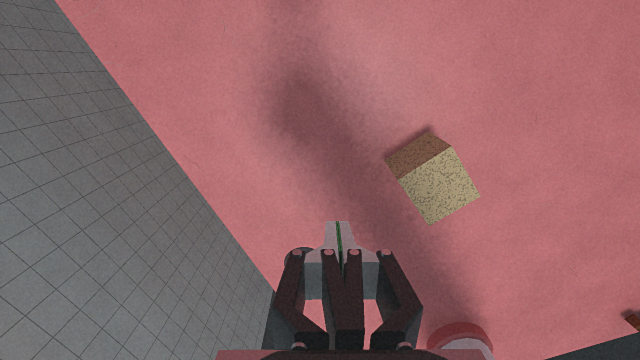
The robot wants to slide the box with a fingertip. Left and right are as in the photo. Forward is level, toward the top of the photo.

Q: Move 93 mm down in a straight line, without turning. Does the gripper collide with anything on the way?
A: No.
